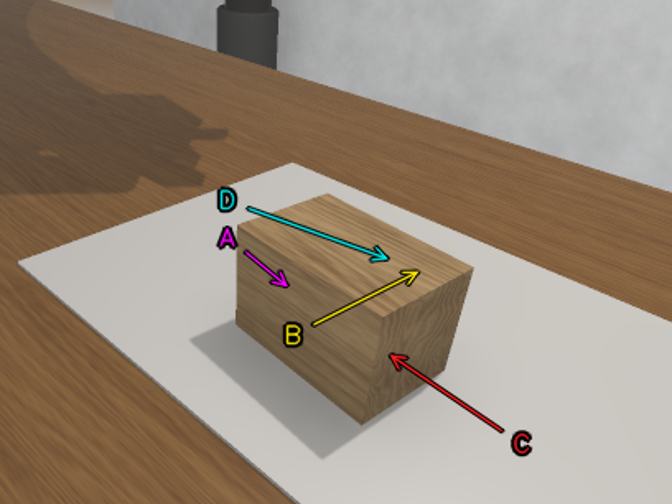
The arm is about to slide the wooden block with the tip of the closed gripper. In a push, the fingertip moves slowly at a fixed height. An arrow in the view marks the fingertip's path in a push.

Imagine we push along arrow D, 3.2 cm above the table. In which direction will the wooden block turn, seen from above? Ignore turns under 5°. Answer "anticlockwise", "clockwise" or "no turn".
clockwise
